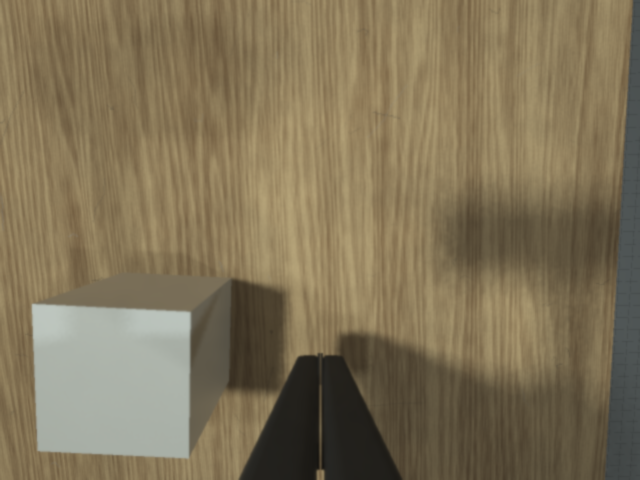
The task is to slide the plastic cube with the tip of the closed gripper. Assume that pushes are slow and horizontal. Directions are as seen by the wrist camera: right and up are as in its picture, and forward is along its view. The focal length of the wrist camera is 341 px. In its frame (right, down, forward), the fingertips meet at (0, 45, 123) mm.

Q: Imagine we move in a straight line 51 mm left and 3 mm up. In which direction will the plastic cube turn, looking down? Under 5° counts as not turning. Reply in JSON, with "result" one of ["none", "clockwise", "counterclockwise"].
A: {"result": "none"}
